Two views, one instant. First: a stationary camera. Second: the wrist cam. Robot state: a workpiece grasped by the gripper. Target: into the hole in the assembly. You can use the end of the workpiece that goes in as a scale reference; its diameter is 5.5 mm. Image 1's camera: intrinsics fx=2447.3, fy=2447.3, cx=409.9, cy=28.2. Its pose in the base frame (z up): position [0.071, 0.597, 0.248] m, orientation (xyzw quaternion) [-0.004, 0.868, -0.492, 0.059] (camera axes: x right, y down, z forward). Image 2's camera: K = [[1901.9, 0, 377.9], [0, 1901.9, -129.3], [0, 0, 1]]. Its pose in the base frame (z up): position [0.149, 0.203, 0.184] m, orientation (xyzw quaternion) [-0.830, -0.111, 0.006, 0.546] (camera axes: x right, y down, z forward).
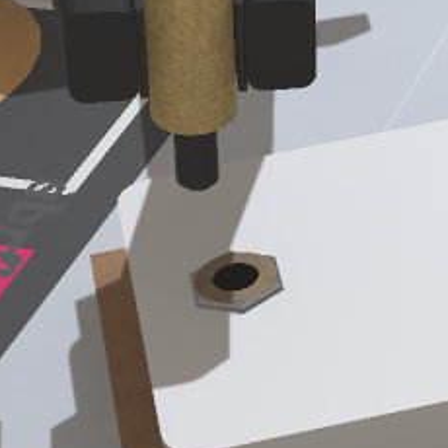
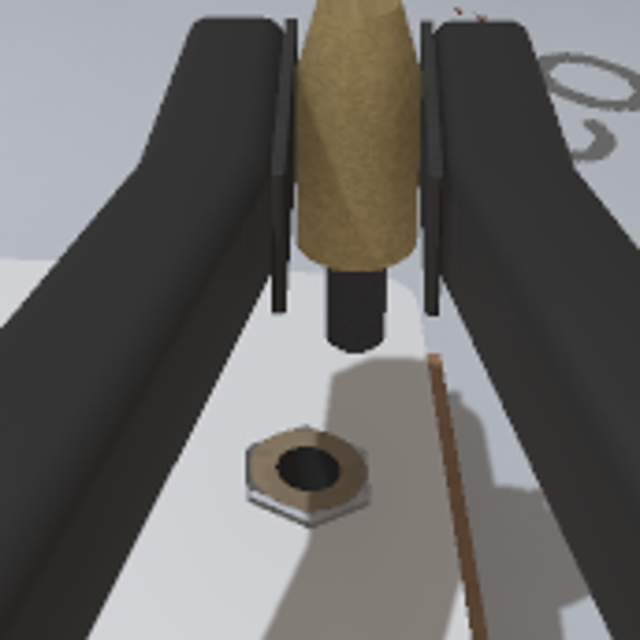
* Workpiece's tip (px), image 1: (197, 182)
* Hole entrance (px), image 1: (235, 277)
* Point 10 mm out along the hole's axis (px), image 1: (225, 214)
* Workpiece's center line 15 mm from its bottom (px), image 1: (192, 83)
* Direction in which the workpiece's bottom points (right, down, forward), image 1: [0.00, 0.85, 0.53]
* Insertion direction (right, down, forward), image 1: [0.10, 0.86, 0.51]
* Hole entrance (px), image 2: (308, 469)
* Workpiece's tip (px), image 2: (355, 341)
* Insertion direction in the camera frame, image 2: [-0.11, 0.91, 0.40]
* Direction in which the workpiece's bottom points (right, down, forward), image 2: [-0.02, 0.93, 0.37]
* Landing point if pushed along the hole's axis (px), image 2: (337, 473)
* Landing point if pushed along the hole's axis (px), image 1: (214, 279)
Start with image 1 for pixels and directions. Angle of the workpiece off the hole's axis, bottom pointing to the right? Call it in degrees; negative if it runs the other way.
-5
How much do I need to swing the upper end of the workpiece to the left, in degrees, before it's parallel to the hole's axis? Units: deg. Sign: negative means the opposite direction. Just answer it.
5
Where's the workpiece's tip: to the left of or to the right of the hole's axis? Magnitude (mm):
Left, 2.7 mm
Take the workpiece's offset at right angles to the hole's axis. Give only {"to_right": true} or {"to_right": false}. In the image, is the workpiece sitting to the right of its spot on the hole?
{"to_right": false}
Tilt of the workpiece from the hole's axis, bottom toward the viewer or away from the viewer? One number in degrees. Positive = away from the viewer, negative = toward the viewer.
2
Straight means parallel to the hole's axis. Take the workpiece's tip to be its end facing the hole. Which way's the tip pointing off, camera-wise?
Away from the camera.
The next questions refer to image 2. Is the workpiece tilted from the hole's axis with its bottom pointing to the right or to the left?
Right
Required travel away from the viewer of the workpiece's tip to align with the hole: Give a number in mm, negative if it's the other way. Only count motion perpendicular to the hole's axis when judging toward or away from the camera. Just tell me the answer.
0.1
